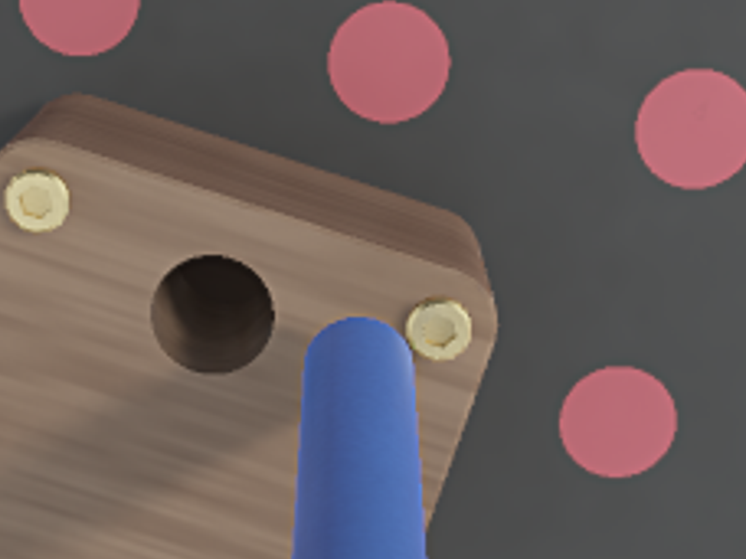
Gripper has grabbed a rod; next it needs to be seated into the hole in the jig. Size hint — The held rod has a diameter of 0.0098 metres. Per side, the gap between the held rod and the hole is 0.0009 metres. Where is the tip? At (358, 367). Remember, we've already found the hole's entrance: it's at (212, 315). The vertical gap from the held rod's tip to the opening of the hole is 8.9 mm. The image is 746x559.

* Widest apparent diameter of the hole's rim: 124 px
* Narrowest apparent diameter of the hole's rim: 119 px
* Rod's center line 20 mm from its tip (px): (358, 465)
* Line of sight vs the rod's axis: 23 degrees
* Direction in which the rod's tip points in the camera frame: [0.03, -0.37, 0.93]
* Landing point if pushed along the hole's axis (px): (358, 341)
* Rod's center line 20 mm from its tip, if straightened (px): (359, 437)
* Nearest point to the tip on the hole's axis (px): (205, 340)

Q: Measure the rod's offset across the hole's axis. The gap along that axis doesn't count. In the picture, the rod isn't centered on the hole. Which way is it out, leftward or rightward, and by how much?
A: Rightward, 13.8 mm

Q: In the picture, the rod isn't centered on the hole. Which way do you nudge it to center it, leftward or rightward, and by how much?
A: Leftward, 13.8 mm

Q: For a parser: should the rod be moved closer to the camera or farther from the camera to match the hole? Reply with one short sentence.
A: It should be moved closer to the camera.

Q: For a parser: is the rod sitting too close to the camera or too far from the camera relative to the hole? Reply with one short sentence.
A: It is too far from the camera.

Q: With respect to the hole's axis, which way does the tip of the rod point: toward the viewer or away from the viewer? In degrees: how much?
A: Toward, 7 degrees
